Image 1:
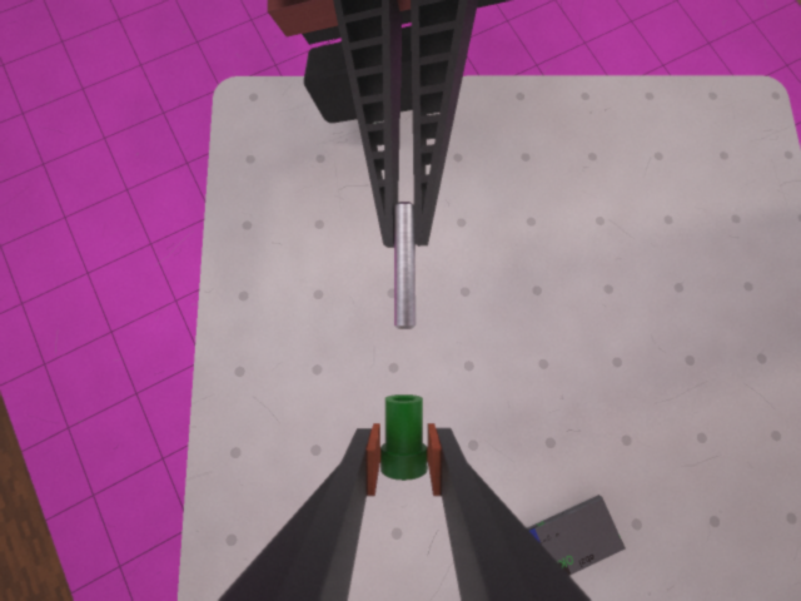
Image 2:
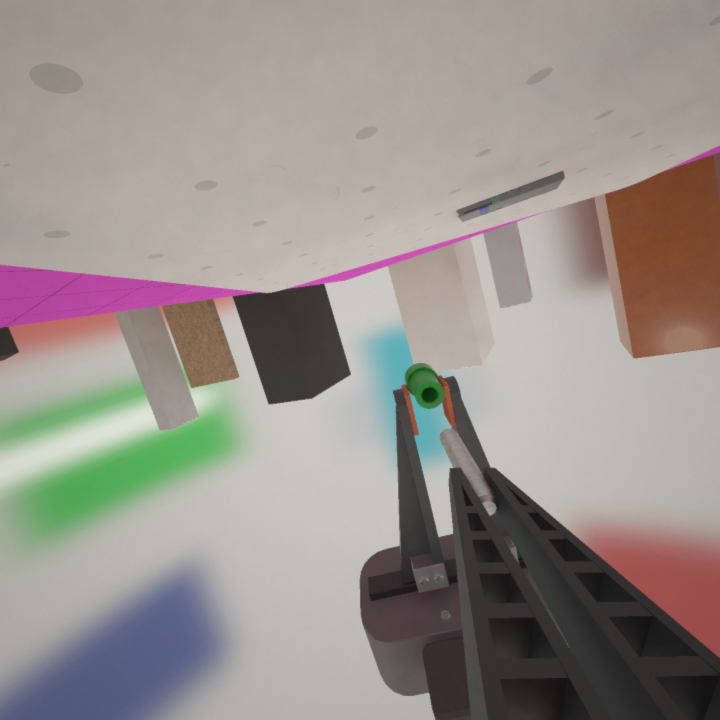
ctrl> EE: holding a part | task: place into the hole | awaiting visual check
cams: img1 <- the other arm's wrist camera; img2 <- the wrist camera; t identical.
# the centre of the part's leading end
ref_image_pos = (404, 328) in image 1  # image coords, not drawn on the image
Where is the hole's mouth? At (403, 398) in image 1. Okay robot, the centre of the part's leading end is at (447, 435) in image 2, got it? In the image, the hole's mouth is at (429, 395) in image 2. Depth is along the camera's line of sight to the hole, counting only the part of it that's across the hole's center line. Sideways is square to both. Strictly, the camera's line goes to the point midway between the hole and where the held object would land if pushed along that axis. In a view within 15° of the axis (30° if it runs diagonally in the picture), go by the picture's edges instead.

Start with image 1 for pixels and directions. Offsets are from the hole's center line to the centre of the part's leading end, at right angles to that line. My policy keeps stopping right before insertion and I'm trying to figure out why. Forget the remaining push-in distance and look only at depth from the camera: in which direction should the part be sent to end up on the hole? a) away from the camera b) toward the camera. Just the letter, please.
a
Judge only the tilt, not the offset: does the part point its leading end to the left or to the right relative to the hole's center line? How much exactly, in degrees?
0°
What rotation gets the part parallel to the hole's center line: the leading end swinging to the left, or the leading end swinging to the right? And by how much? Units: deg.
0°
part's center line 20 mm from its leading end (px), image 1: (404, 267)
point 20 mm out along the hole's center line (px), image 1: (403, 339)
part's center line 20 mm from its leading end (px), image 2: (463, 465)
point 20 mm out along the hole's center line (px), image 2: (440, 414)
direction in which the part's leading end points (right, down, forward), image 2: [-0.02, -0.27, 0.96]
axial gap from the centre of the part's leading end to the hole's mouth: 23.8 mm
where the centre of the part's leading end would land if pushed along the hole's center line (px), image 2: (433, 409)
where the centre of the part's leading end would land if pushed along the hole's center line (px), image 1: (405, 403)
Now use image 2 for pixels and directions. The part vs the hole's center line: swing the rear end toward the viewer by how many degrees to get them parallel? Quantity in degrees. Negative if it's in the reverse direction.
0
